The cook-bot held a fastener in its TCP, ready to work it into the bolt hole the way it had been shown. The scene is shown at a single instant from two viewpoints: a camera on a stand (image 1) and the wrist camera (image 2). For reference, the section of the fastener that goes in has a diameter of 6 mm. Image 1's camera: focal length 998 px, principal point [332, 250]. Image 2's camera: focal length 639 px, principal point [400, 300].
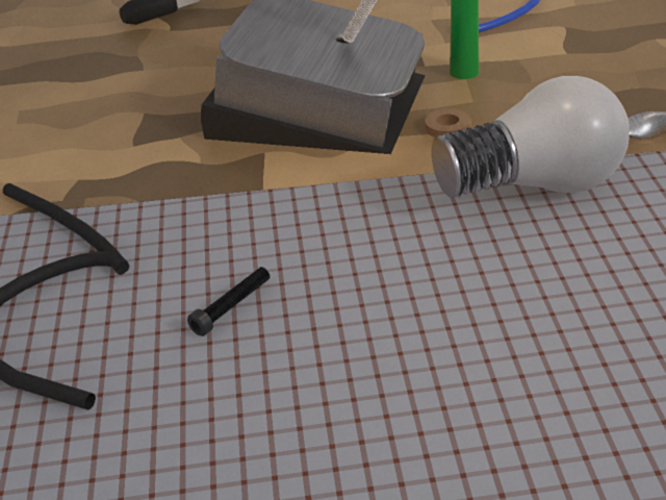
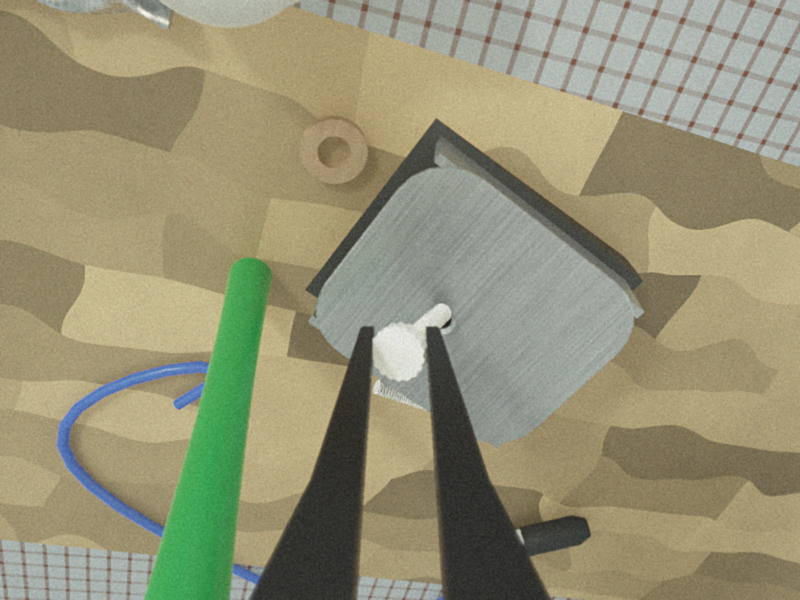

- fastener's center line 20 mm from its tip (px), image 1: [367, 4]
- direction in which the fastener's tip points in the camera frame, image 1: [-0.43, 0.63, 0.64]
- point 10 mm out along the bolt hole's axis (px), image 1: [345, 19]

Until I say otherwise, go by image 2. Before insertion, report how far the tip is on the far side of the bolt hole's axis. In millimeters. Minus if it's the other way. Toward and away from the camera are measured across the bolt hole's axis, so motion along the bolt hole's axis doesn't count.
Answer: -5

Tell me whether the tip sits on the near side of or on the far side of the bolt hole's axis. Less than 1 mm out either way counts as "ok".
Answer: near side

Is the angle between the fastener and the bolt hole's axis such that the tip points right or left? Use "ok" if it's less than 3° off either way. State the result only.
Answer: right

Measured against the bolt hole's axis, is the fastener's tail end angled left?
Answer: yes
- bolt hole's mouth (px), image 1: [343, 38]
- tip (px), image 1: [347, 38]
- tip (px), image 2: [442, 312]
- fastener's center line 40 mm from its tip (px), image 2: [398, 352]
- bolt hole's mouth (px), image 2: [441, 322]
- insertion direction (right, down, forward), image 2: [0.07, -0.44, 0.89]
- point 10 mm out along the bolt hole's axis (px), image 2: [441, 337]

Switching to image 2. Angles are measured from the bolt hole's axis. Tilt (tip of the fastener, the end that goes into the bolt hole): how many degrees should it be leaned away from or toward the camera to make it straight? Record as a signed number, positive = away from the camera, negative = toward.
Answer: -12°

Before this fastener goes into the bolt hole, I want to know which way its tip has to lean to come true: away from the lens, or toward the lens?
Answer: Toward the lens
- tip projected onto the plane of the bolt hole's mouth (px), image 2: [442, 309]
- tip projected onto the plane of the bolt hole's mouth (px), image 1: [346, 43]
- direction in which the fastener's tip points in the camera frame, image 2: [0.34, -0.24, 0.91]
